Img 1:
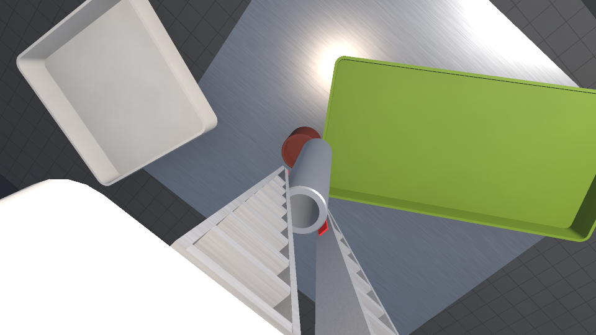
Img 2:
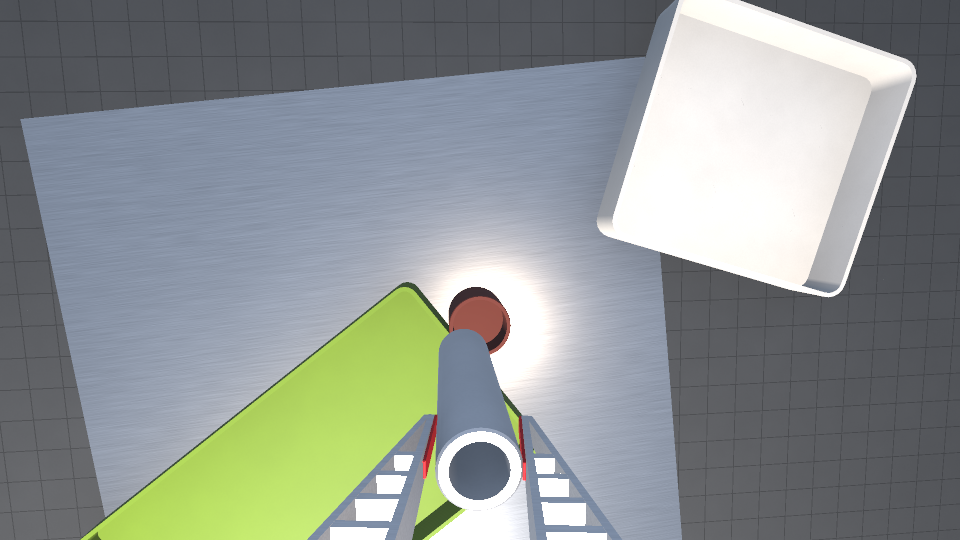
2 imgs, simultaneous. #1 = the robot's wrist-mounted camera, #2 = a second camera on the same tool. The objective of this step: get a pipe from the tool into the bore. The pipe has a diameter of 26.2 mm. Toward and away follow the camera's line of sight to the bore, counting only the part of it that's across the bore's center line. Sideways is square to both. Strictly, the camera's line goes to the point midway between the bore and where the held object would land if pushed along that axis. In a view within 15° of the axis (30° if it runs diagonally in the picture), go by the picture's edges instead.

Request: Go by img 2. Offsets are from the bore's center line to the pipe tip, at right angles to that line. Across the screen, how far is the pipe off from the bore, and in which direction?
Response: 9 mm to the left

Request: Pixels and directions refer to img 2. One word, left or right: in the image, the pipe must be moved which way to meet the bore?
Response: right

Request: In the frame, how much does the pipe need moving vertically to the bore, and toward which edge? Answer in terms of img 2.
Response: 13 mm, toward the top edge

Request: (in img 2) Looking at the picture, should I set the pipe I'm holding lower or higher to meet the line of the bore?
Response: higher

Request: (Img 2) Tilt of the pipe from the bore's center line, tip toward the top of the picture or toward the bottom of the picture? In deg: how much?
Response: 2 degrees up
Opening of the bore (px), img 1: [300, 152]
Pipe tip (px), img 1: [316, 153]
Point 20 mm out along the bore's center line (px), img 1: [296, 158]
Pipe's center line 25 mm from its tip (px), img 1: [314, 160]
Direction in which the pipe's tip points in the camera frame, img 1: [0.13, -0.29, 0.95]
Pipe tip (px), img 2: [463, 352]
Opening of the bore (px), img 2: [480, 326]
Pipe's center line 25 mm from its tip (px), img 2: [465, 368]
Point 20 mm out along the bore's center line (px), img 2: [482, 335]
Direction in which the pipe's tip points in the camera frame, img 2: [-0.07, -0.13, 0.99]
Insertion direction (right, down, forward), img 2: [-0.07, -0.10, 0.99]
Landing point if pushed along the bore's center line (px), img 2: [462, 349]
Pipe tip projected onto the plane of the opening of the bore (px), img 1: [317, 151]
